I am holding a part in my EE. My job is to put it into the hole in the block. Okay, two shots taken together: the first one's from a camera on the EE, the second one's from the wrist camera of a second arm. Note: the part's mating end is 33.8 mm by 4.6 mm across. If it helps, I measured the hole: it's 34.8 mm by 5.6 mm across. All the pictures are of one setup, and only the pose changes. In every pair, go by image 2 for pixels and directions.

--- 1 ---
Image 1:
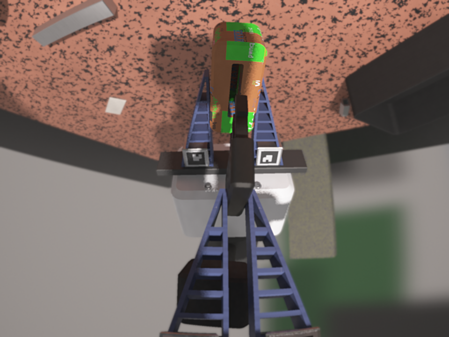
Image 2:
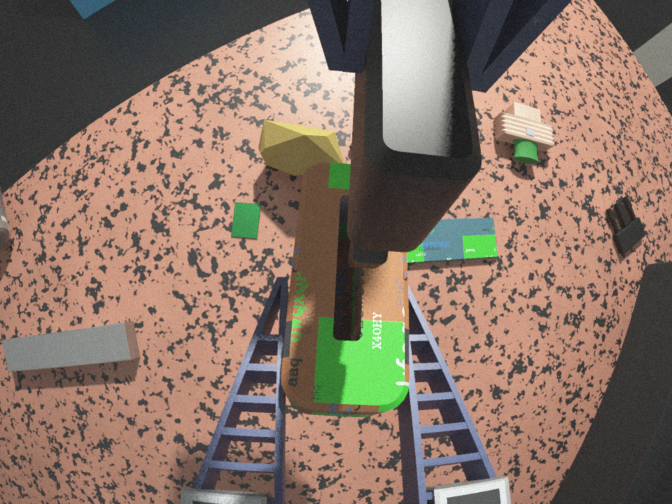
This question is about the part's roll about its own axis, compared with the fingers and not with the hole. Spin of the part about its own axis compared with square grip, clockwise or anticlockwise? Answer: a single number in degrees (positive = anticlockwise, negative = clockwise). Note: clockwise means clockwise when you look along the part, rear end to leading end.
0.1
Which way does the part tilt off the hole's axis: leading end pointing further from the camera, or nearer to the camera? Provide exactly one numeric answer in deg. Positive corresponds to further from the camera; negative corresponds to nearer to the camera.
10.9
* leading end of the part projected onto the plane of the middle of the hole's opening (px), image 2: [351, 244]
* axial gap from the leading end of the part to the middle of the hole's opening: 23.2 mm

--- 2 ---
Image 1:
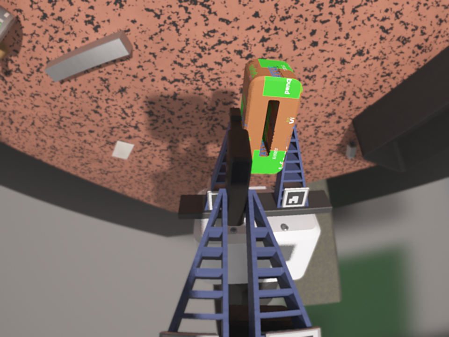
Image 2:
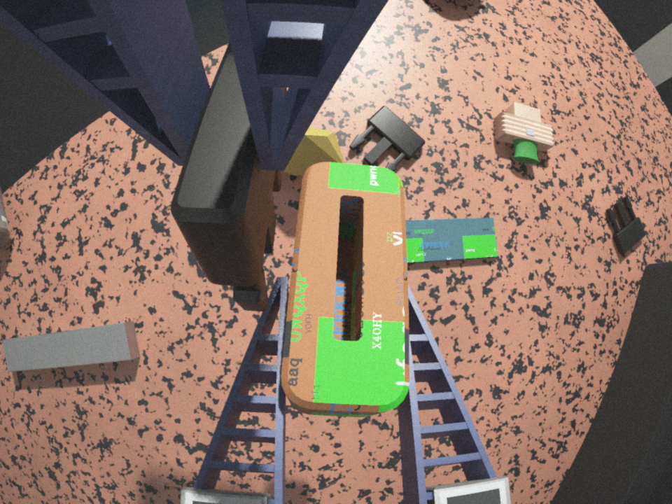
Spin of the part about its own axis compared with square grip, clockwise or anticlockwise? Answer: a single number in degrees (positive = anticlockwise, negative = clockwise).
1.3
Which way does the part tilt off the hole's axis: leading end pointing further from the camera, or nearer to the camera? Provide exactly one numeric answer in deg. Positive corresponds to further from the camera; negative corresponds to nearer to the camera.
0.0
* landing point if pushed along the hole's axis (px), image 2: [265, 253]
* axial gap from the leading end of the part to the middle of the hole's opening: 6.2 mm

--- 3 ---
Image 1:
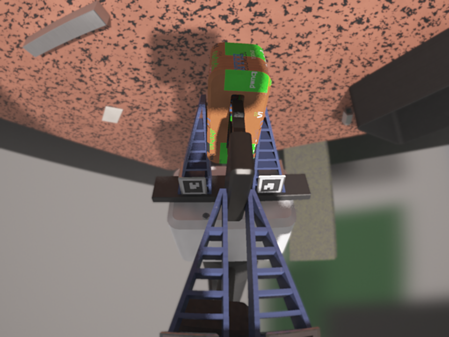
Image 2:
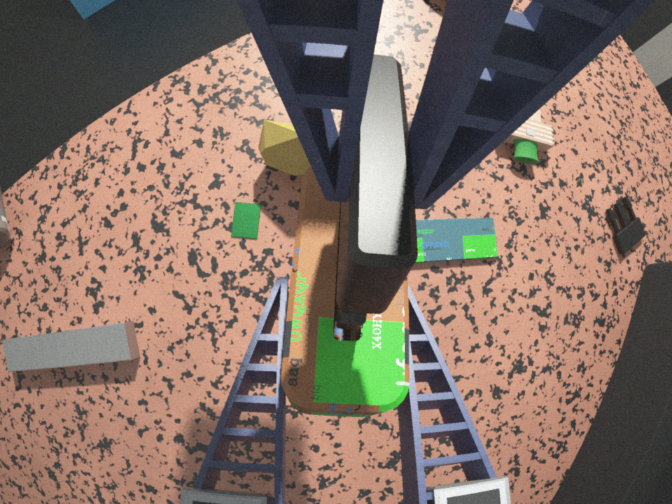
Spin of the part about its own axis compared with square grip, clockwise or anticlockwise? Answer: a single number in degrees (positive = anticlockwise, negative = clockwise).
0.0
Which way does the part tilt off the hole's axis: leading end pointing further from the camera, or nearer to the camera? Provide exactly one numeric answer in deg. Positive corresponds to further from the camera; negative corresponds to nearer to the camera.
0.0
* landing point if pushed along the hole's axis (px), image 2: [349, 261]
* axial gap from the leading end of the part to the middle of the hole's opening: 0.8 mm

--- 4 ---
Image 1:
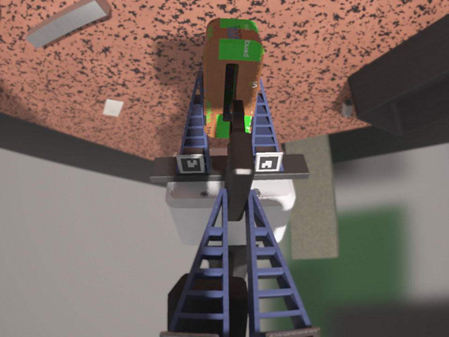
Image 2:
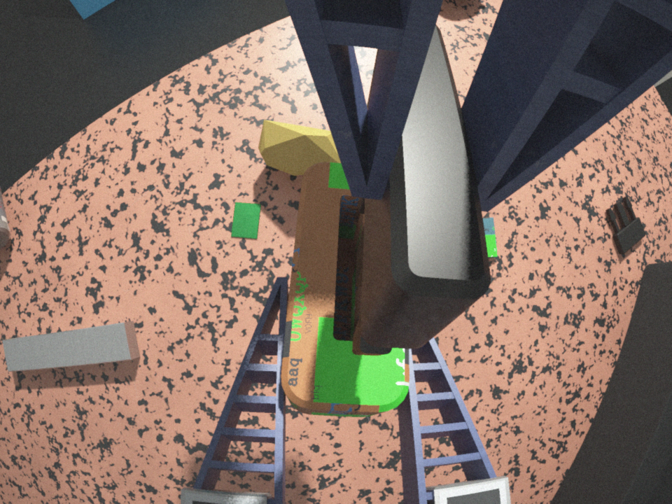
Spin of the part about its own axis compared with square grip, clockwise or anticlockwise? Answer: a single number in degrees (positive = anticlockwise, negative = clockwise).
0.0
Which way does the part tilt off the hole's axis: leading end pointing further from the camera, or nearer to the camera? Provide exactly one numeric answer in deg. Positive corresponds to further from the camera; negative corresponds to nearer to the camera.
0.0
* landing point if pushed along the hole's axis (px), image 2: [359, 295]
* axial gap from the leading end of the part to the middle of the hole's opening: 12.6 mm

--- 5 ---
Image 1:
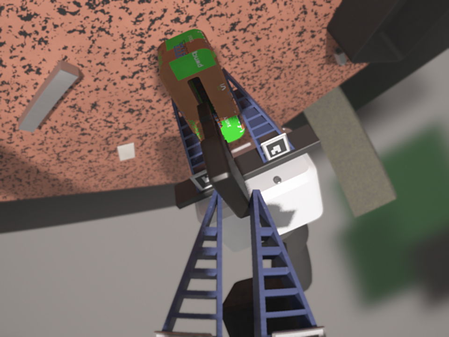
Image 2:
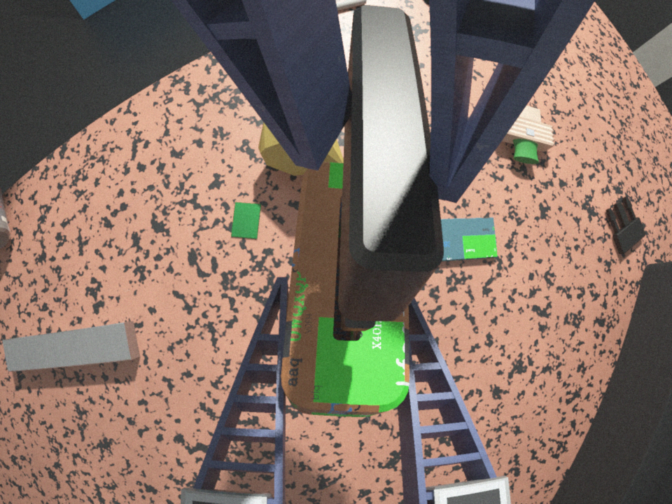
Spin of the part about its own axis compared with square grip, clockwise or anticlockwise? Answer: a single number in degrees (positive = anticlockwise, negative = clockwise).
21.1
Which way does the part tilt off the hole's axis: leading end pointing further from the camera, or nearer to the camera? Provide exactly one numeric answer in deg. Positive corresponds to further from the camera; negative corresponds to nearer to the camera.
3.0
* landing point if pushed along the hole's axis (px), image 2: [349, 274]
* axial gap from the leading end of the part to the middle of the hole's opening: 11.3 mm
